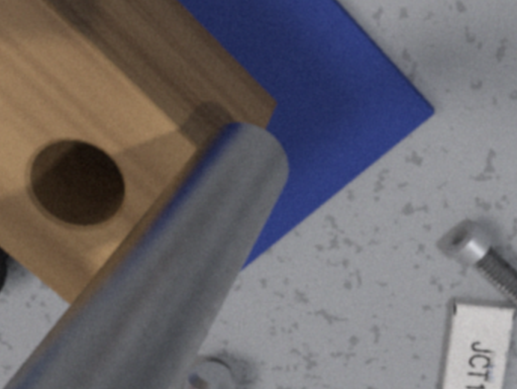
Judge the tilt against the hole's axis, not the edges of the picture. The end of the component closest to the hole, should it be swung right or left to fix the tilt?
It should be swung left.
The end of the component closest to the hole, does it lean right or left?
It leans right.
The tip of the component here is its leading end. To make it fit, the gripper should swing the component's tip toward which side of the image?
Left
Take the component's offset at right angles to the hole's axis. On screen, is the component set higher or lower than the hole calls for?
higher
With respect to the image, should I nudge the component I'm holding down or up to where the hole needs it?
down
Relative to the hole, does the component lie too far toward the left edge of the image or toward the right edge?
It lies too far toward the right edge.
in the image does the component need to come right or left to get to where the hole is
left
